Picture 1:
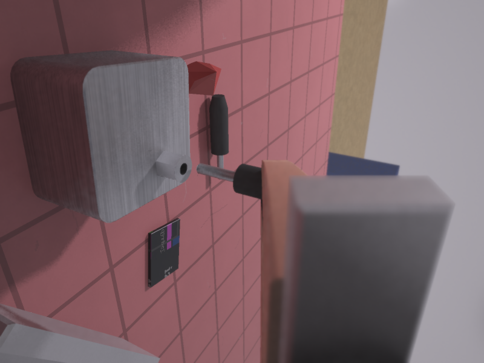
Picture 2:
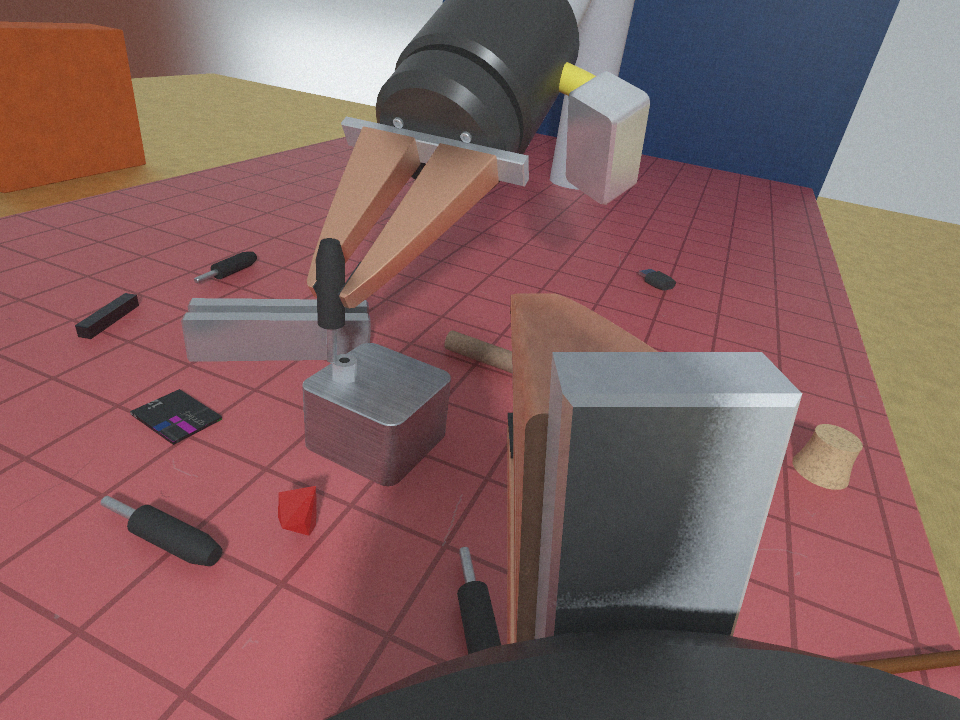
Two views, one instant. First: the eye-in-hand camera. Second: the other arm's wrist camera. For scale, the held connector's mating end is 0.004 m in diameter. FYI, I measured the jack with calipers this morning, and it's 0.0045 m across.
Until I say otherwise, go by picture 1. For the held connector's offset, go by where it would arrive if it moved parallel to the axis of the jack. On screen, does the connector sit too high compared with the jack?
Yes
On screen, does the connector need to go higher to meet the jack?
No
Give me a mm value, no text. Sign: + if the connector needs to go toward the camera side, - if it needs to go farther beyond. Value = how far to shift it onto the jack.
6.3
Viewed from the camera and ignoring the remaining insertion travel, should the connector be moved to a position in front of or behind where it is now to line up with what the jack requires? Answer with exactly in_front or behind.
in_front
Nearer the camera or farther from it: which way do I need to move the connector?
Nearer the camera.
